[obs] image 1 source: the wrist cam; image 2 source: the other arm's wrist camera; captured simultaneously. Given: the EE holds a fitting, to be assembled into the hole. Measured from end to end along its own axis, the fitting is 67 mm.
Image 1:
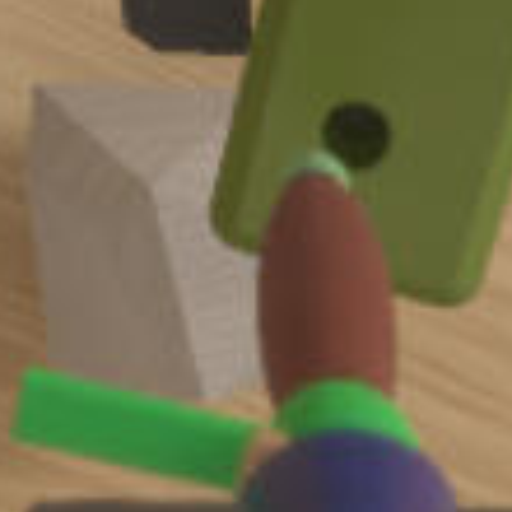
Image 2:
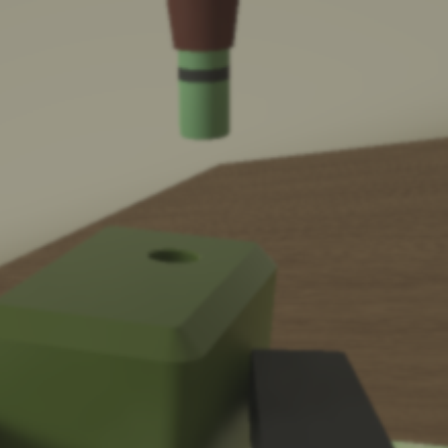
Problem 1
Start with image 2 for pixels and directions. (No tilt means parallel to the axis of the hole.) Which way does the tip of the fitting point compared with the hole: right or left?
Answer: Right
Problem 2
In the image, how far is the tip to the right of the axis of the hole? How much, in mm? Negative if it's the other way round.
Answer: +1.9
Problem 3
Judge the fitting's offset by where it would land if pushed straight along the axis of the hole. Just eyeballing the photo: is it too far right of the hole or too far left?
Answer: It's too far right.
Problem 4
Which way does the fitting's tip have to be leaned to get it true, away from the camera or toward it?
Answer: Toward
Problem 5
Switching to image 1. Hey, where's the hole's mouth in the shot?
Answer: [354, 137]
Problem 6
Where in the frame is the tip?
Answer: [313, 186]
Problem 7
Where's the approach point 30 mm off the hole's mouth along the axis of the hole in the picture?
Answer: [332, 327]
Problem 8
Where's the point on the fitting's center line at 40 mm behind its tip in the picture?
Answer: [336, 434]
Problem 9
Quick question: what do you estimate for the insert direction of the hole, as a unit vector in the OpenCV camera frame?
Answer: [0.00, -0.54, 0.84]
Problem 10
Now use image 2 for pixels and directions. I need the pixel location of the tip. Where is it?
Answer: [204, 134]
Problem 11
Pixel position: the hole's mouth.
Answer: [173, 255]
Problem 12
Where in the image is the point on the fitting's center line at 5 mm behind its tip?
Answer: [203, 63]
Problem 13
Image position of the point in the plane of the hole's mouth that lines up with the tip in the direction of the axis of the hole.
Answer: [198, 257]
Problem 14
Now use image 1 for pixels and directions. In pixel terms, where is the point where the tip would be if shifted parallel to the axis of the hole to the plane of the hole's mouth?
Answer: [321, 134]
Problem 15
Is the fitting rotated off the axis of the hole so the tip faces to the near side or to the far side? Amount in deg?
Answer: far side, 4°
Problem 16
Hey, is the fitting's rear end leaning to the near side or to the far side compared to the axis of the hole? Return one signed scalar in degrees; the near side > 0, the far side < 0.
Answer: +4
